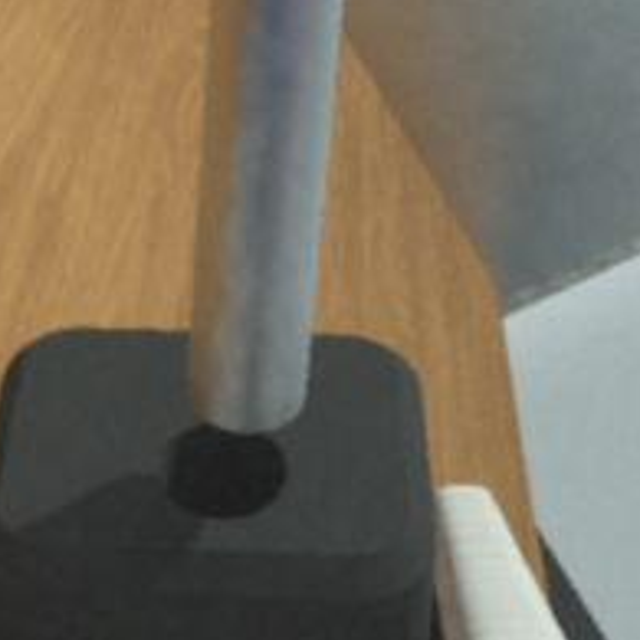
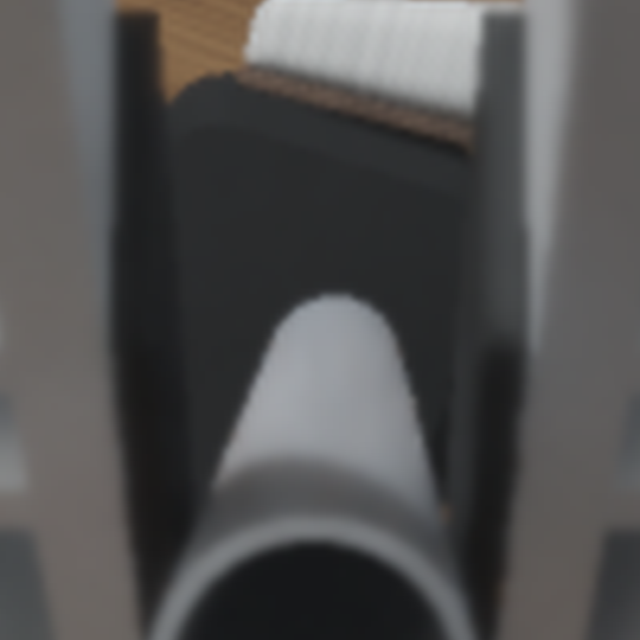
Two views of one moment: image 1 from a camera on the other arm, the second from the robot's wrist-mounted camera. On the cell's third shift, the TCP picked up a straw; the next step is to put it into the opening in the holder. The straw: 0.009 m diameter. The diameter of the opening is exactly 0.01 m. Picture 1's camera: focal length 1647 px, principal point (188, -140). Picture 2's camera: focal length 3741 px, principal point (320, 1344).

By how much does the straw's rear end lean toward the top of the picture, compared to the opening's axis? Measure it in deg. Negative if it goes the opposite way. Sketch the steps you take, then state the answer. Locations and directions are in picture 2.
Leading end at (334, 365)
50 mm back along its center line: (331, 413)
If it were straight, that would be at (336, 468)
The difference has a component of 54.5 px toward the top of the picture
At about 18.45 px/mm, that's 54.5 / 18.45 = 3.0 mm
Its rear end leans asin(3.0 / 50) = 3° that way, so its leading end points toward the bottom of the picture
Final answer: 3
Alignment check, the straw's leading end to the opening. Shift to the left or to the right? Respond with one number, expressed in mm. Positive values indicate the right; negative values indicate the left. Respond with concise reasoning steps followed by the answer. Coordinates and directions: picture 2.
Leading end at (334, 365), opening at (335, 379)
Gap along the axis ≈ 7.6 mm
Pushed straight in, it lands at (334, 352)
Its miss has a component of 0.7 px to the left
Scale that way ≈ 14.31 px/mm
Offset = 0.7 / 14.31 = 0.0 mm
Final answer: 0.0
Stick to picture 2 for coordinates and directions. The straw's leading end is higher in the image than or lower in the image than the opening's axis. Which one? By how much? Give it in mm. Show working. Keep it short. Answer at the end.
Leading end at (334, 365), opening at (335, 379)
Gap along the axis ≈ 7.6 mm
Pushed straight in, it lands at (334, 352)
Its miss has a component of 26.5 px toward the top of the picture
Scale that way ≈ 14.7 px/mm
Offset = 26.5 / 14.7 = 1.8 mm
Final answer: higher, 1.8 mm
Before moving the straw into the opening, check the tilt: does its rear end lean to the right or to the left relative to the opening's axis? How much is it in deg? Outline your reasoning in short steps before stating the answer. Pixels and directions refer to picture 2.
Leading end at (334, 365)
50 mm back along its center line: (331, 413)
If it were straight, that would be at (336, 468)
The difference has a component of 4.7 px to the left
At about 18.09 px/mm, that's 4.7 / 18.09 = 0.3 mm
Its rear end leans asin(0.3 / 50) = 0° that way
Final answer: 0°
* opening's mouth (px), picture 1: (223, 468)
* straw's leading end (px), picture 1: (245, 389)
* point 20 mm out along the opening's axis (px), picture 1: (222, 264)
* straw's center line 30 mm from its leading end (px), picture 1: (271, 50)
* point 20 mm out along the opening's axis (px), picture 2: (335, 415)
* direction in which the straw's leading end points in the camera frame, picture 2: [0.01, -0.30, 0.95]
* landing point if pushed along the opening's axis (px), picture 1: (245, 463)
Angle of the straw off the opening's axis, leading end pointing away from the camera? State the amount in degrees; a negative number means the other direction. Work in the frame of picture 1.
-1
